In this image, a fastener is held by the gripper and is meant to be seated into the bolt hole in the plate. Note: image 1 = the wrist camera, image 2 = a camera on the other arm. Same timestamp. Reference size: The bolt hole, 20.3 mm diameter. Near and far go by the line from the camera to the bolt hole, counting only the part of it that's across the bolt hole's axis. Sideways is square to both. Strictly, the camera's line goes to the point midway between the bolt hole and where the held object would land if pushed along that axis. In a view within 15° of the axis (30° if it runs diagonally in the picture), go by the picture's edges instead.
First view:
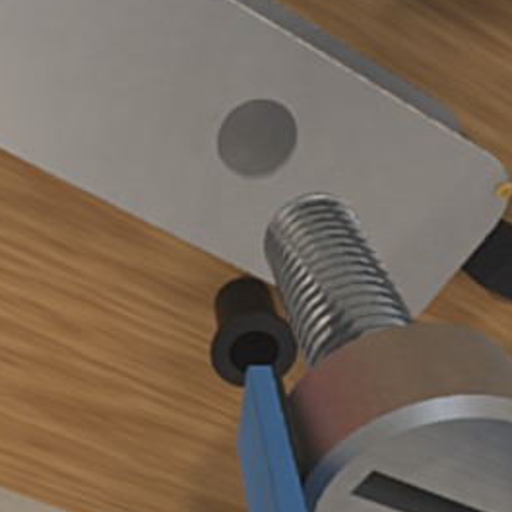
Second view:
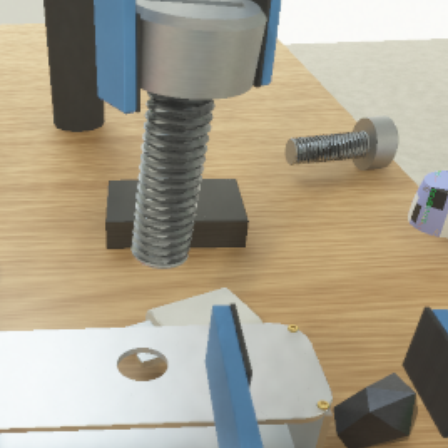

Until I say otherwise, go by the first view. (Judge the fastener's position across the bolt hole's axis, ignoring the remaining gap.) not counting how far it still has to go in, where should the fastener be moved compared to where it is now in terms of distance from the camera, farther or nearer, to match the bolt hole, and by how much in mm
nearer, 4.5 mm
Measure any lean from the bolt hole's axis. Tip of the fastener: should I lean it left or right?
Right.
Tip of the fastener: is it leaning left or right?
Left.
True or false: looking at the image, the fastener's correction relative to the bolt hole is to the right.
False
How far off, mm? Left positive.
-3.3 mm
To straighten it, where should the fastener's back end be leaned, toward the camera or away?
It should be leaned toward the camera.
